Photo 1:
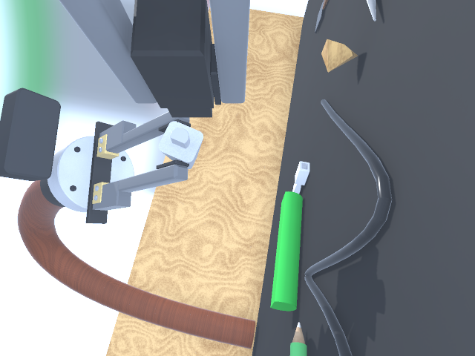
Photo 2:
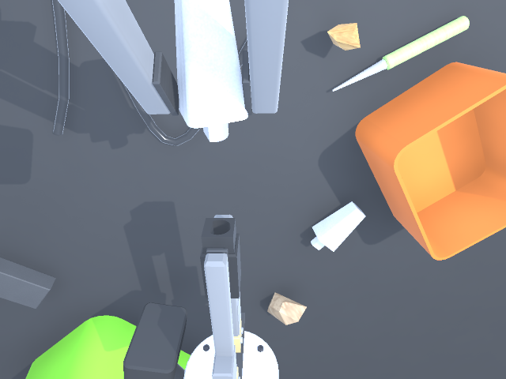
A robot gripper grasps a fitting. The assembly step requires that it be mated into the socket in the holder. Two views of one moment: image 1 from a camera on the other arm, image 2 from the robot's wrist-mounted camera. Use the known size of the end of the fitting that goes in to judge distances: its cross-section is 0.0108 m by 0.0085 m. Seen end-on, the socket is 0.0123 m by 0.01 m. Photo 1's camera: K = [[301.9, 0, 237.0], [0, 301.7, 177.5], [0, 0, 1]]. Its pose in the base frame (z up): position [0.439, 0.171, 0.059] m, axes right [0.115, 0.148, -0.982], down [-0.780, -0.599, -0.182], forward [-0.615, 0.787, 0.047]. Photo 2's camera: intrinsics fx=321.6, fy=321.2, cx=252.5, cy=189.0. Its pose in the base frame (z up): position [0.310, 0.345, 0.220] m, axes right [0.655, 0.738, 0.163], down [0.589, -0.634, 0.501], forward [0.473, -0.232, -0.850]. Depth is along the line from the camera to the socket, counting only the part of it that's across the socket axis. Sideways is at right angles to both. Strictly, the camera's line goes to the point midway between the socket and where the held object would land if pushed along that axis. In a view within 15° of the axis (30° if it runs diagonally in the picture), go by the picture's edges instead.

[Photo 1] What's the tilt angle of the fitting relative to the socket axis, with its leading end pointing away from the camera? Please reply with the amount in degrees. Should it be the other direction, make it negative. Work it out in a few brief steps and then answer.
Leading end at [179, 136]
50 mm back along its center line: [186, 158]
If it were straight, that would be at [192, 158]
The difference has a component of 2.4 px away from the camera
At about 1.29 px/mm, that's 2.4 / 1.29 = 1.9 mm
Its back end leans asin(1.9 / 50) = 2° that way, so its leading end points towards the camera
Final answer: -2

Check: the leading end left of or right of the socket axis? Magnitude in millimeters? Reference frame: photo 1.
left, 12.8 mm

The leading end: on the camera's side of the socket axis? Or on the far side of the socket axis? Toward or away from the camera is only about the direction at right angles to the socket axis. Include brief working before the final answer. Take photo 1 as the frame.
Photo 1: leading end at [179, 136], socket at [192, 98]
Photo 2: leading end at [214, 135], socket at [218, 227]
Let g be the gap along the axis, d the offset away from photo 1's camera, and s the offset to the right in photo 1
s ≈ -12.8 mm
In photo 1 it looks 17.9 mm out along the axis: 0.46 g - 0.88 d - 0.1 s = 17.9
In photo 2 it looks 34.4 mm out along the axis: 0.79 g - 0.34 d + 0.5 s = 34.4
Solving: g = 56.1 mm, d = 10.5 mm
Final answer: far side

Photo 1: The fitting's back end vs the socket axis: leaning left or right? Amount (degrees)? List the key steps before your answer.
Leading end at [179, 136]
50 mm back along its center line: [186, 158]
If it were straight, that would be at [192, 158]
The difference has a component of 5.7 px left
At about 1.35 px/mm, that's 5.7 / 1.35 = 4.2 mm
Its back end leans asin(4.2 / 50) = 5° that way, so its leading end points right
Final answer: left, 5 deg

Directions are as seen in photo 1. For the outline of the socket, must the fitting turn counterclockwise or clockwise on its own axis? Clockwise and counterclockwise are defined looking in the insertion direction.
clockwise

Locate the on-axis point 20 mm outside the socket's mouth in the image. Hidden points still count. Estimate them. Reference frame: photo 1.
[199, 118]

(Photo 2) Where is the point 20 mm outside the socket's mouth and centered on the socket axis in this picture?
[215, 193]

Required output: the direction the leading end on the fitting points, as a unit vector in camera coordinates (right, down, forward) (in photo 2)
[0.02, 0.80, 0.59]

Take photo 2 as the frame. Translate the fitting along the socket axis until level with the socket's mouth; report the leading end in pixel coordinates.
[223, 248]

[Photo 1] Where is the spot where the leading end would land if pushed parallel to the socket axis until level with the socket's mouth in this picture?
[153, 89]

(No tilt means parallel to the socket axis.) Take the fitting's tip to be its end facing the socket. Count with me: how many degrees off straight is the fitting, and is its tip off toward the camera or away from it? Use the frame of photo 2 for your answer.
5 degrees, away from the camera.

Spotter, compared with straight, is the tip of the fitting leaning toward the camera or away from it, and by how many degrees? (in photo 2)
Away from the camera, 5°
